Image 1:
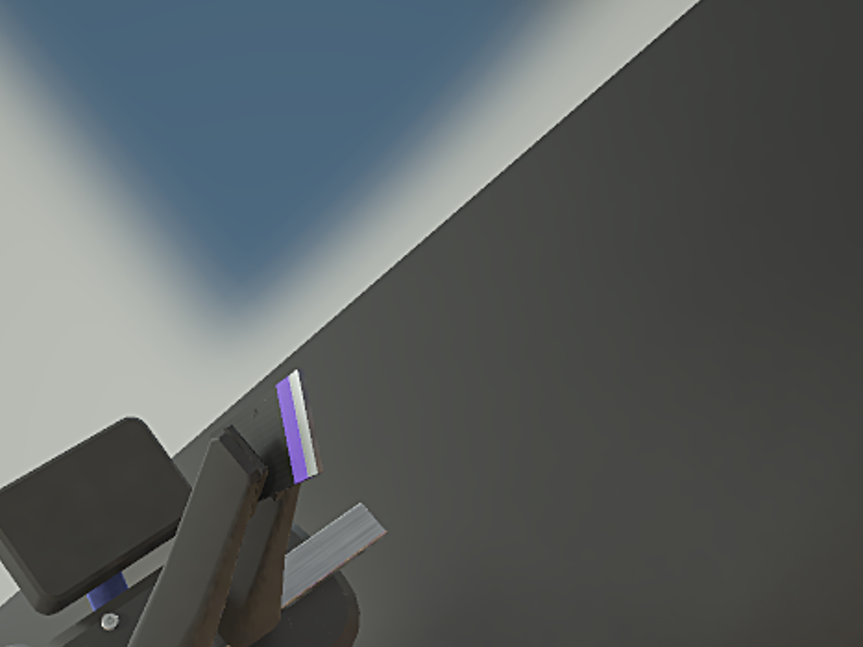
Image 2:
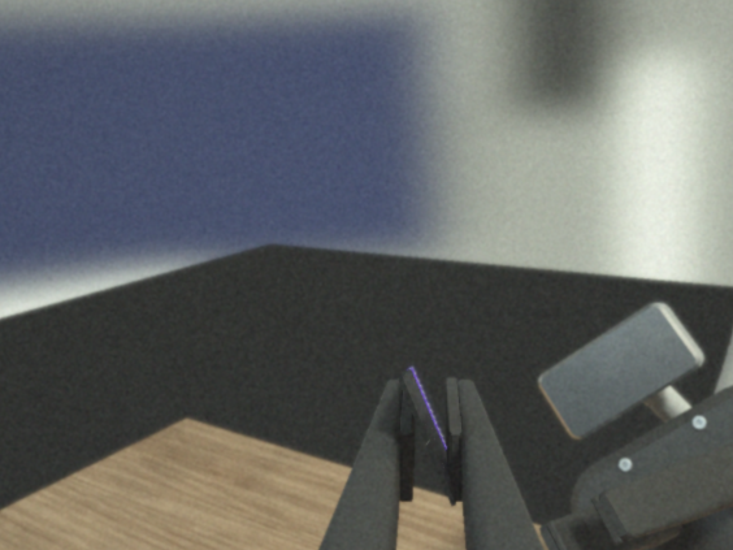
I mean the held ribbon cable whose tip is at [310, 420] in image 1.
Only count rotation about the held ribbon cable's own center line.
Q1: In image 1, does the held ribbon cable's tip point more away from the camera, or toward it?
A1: toward
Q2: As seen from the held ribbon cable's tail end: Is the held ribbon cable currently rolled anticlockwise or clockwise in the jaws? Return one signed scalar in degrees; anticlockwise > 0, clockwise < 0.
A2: 23
